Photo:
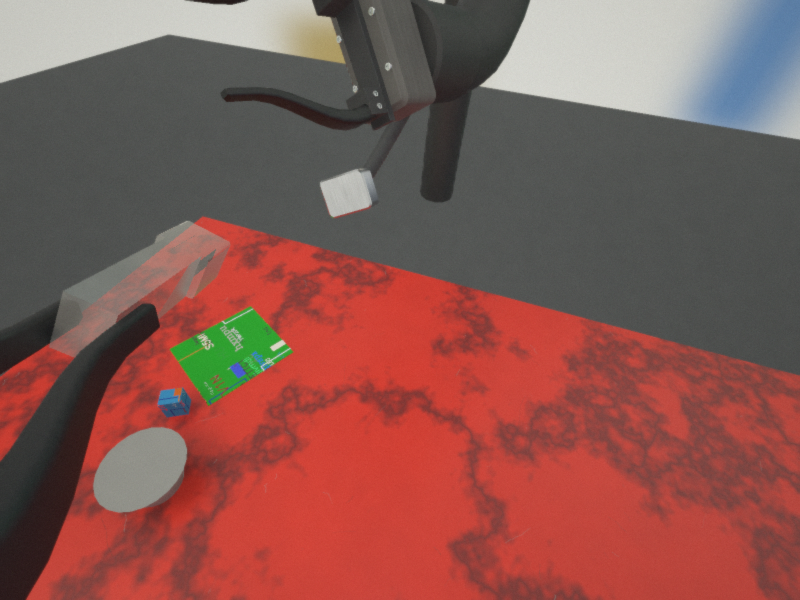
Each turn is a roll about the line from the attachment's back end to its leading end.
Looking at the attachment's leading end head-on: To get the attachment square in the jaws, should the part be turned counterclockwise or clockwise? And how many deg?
28 degrees clockwise

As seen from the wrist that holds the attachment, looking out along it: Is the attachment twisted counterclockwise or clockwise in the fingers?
Clockwise
